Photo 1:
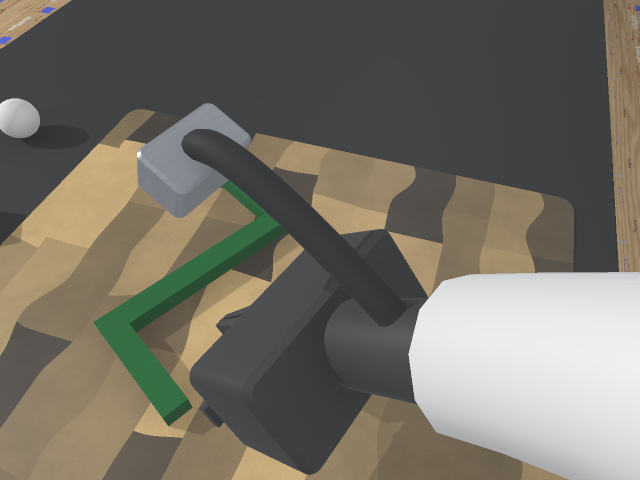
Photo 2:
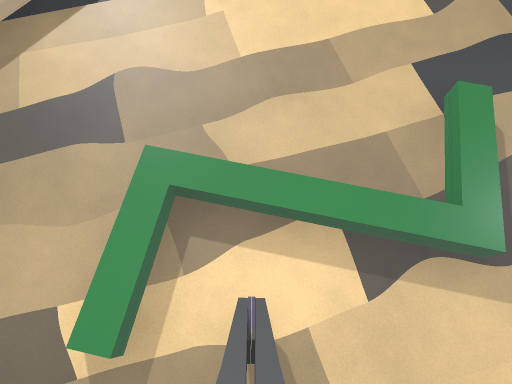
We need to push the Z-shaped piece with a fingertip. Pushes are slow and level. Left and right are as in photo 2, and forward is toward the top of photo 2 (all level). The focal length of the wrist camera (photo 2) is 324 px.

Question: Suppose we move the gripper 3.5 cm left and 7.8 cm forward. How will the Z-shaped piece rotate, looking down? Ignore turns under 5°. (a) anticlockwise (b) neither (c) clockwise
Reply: c
